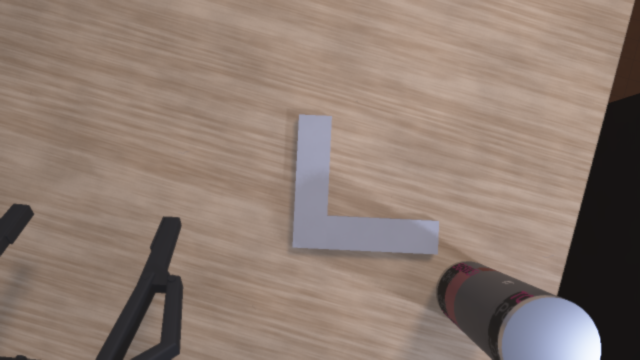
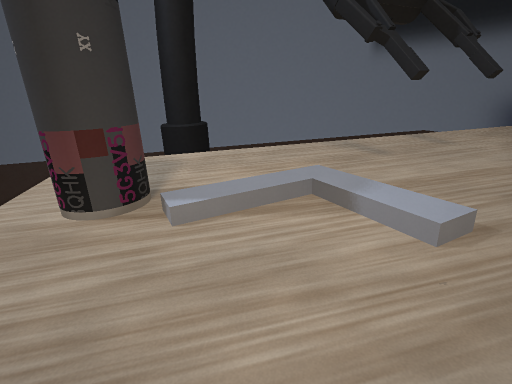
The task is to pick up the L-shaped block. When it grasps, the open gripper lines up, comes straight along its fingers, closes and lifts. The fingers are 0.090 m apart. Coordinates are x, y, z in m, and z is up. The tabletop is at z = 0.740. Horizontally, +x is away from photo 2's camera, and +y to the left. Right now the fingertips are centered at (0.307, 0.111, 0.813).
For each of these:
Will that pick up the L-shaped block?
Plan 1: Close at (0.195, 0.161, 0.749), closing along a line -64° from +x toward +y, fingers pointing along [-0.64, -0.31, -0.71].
No
